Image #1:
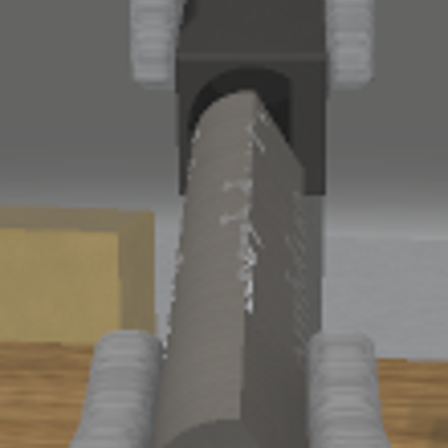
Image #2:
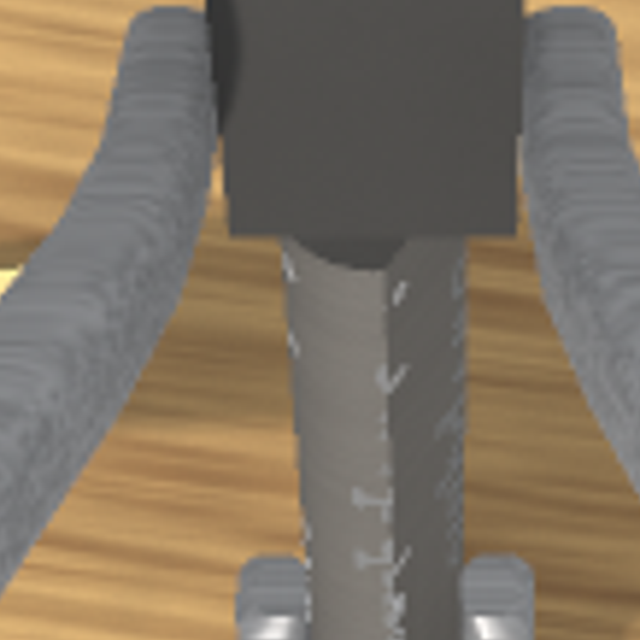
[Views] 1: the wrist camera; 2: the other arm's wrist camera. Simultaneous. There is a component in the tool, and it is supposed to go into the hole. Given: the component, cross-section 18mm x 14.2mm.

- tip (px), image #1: (250, 145)
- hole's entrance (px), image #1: (252, 127)
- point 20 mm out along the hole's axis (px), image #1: (249, 177)
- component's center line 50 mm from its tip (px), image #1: (243, 294)
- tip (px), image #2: (377, 192)
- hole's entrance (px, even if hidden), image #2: (376, 133)
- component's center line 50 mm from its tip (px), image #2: (387, 507)
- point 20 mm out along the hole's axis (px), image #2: (381, 278)
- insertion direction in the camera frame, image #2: [0.00, -0.74, -0.68]
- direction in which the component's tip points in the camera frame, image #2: [0.00, -0.74, -0.68]
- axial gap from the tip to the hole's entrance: 7.8 mm
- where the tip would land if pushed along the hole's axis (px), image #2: (375, 133)
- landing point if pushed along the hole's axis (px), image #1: (251, 127)
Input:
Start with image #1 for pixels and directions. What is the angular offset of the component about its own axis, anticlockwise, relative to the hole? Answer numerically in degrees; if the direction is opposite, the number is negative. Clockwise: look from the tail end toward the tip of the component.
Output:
30
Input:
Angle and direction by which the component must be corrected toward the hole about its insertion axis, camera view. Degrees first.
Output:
30° clockwise
